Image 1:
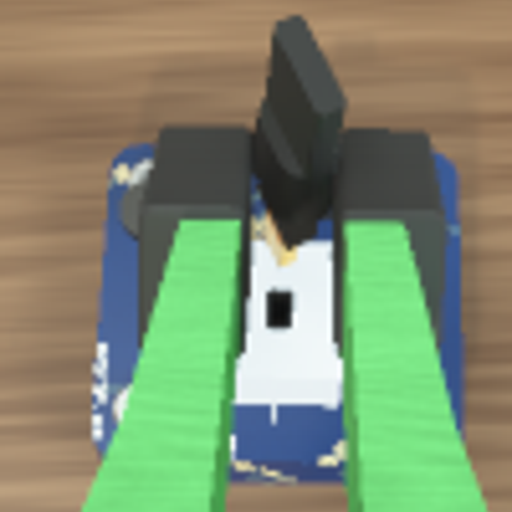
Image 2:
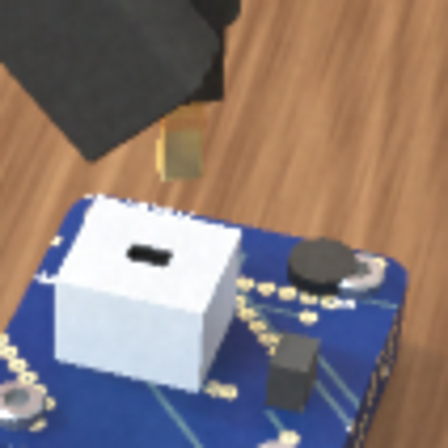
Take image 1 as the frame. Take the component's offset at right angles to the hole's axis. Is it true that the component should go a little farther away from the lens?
No
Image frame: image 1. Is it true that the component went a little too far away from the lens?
Yes
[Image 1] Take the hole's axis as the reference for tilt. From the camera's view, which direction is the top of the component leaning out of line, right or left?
Right
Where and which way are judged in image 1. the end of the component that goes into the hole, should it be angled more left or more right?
right
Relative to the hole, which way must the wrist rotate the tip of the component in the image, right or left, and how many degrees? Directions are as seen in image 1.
Right, 3 degrees
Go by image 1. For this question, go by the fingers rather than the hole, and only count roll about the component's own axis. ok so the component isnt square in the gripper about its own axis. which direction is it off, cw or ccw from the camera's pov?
ccw
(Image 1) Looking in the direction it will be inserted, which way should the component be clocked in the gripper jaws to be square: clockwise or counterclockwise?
Clockwise
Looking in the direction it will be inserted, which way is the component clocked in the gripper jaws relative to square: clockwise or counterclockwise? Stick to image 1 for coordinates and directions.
Counterclockwise
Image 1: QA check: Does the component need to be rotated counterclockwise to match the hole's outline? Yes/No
No
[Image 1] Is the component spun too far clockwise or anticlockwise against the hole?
anticlockwise
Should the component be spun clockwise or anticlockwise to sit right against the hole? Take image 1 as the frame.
clockwise
